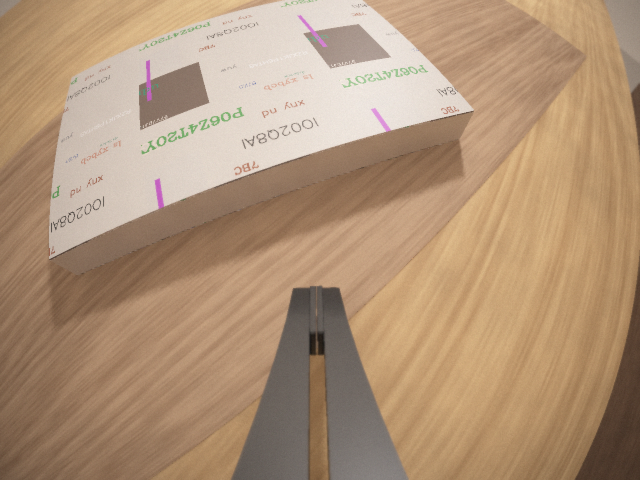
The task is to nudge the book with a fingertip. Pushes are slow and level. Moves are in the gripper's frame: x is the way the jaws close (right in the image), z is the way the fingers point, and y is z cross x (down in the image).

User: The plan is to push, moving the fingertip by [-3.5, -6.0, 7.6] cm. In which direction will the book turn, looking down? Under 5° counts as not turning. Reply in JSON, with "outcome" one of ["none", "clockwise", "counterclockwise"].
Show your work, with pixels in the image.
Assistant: The push goes from [316, 297] to [241, 96].
In the image, it goes mostly up.
The center of mass is at [232, 86]. Projected to the push's height, it's at [231, 81].
The push's line passes through the center of mass.
Pushing up, through the center of mass, slides it with almost no turn.
Answer: {"outcome": "none"}
